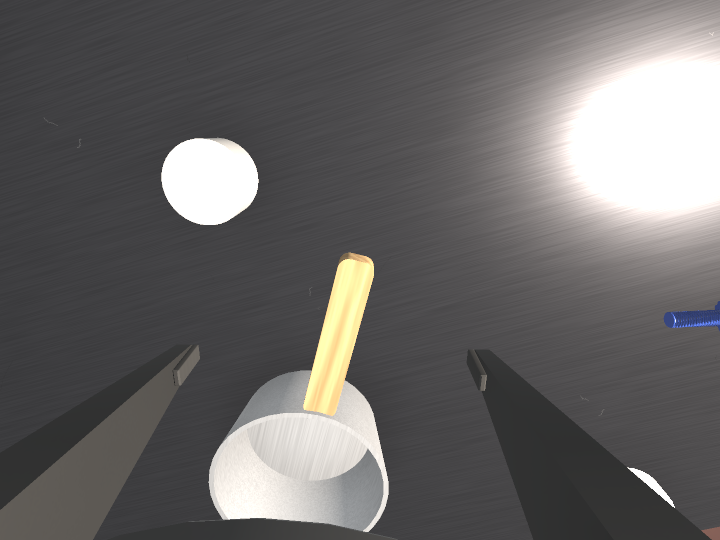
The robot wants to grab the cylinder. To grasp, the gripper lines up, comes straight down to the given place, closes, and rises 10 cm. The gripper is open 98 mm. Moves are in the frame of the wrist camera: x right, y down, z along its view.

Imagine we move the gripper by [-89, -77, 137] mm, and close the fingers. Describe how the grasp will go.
It's held firmly, and lifts cleanly.

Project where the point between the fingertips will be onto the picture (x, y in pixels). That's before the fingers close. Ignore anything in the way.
[216, 202]
